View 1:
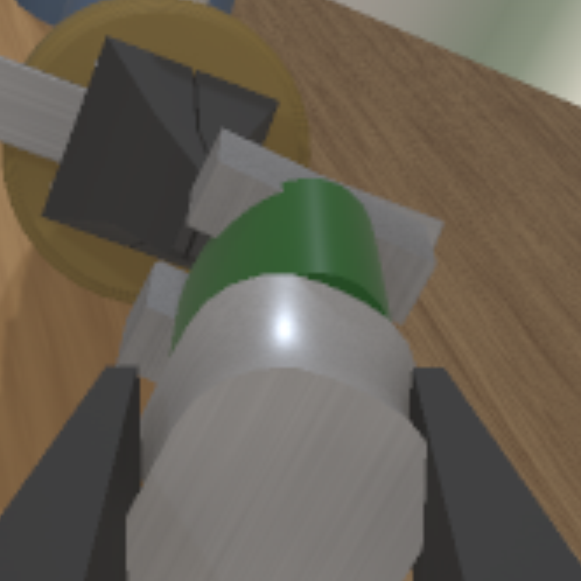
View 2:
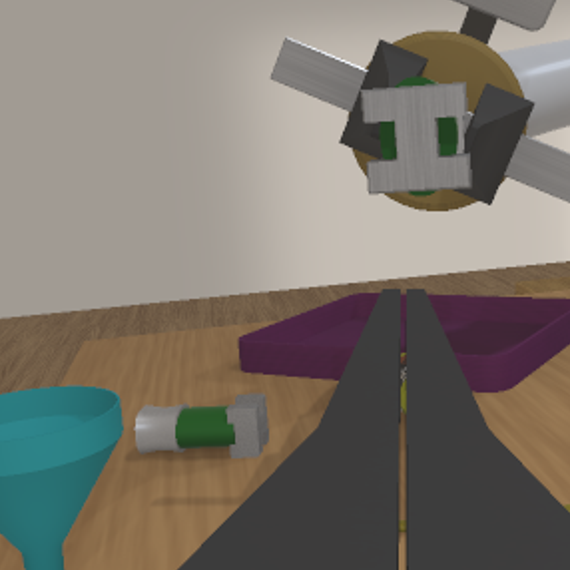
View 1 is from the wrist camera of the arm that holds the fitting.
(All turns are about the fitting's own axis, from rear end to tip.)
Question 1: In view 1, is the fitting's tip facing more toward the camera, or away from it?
away

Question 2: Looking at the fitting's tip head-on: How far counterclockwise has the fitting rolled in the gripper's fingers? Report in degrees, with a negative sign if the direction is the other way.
+26

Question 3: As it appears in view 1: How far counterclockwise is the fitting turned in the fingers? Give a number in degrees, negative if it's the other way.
-26

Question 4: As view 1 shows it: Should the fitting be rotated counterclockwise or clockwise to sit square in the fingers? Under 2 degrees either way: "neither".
counterclockwise
